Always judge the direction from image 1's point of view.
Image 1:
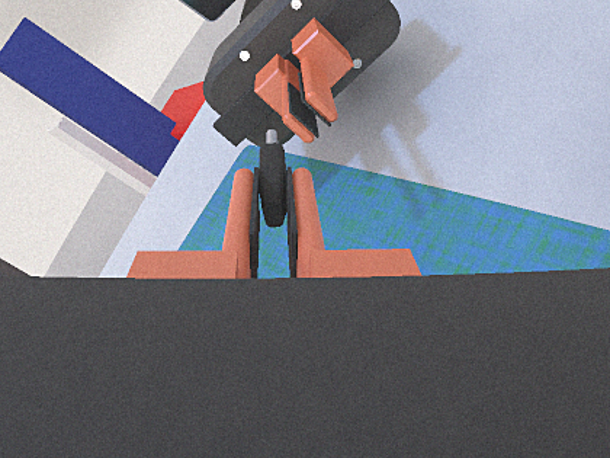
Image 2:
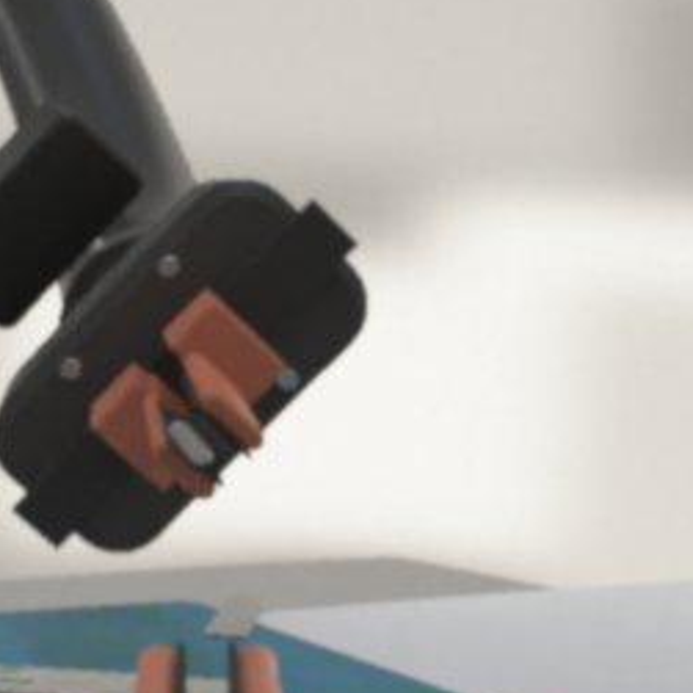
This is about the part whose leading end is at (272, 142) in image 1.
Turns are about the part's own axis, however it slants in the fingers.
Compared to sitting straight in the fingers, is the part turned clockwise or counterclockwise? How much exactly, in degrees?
5° counterclockwise
